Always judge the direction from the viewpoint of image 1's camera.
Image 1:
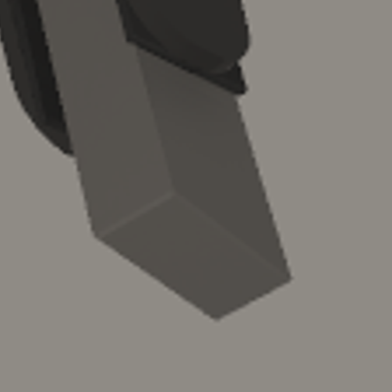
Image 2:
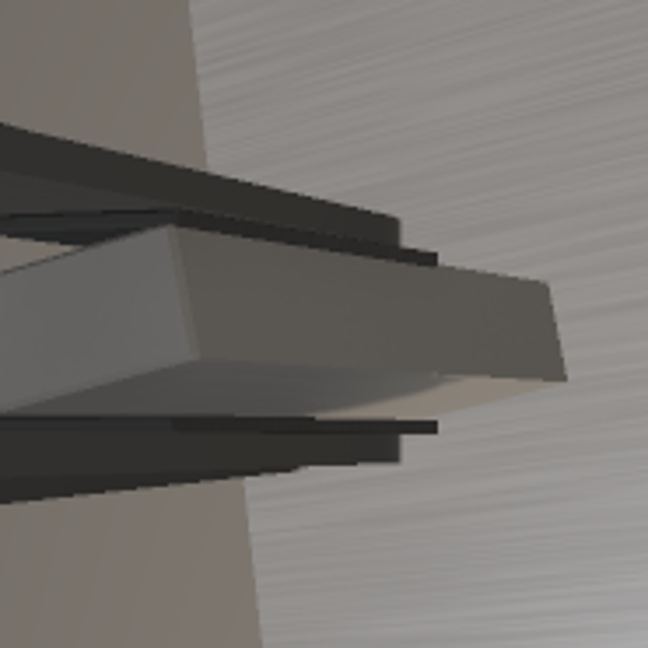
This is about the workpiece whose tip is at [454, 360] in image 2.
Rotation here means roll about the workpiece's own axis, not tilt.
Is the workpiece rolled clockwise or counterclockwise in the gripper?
Clockwise

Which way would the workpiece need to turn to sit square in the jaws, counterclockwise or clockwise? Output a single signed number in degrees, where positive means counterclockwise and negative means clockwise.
+13
